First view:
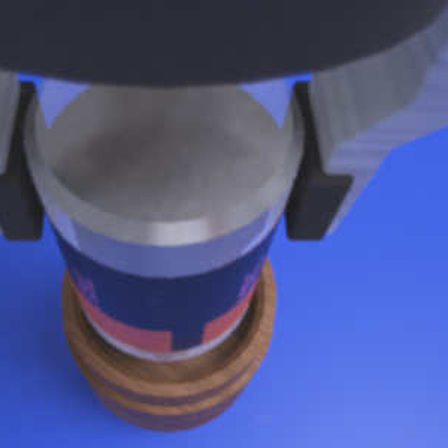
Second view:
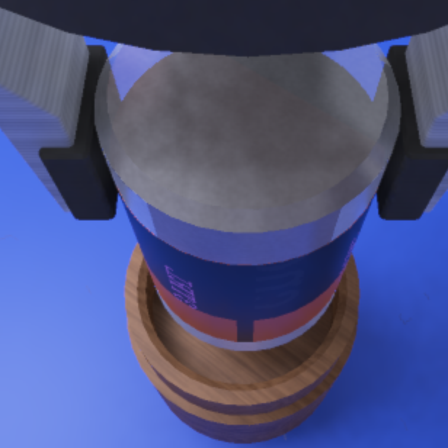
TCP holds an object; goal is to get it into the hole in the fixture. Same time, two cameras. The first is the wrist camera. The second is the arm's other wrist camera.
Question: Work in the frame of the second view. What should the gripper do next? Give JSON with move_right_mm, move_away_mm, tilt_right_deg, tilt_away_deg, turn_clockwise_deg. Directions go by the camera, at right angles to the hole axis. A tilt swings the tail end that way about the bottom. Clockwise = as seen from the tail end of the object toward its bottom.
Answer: {"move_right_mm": -1.0, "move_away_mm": -1.3, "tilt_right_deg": 0, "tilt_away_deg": 0, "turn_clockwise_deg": 0}
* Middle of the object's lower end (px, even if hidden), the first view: (165, 279)
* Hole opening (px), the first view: (168, 289)
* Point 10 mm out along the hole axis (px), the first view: (169, 273)
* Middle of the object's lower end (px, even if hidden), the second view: (246, 260)
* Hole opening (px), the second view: (242, 282)
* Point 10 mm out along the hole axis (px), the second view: (241, 265)
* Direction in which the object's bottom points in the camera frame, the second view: [0.00, 0.49, 0.87]
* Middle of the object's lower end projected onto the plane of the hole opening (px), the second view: (246, 276)
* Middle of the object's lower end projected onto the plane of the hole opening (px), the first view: (165, 294)

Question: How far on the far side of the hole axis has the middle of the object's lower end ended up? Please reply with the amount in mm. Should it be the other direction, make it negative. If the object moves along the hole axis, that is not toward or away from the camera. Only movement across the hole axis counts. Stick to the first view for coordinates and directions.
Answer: -1.3

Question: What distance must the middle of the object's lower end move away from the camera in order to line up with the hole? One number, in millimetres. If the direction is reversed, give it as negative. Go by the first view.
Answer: 1.3

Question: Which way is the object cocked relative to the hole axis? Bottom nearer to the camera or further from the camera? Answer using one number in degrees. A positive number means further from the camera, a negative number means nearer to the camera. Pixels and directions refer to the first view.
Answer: 0
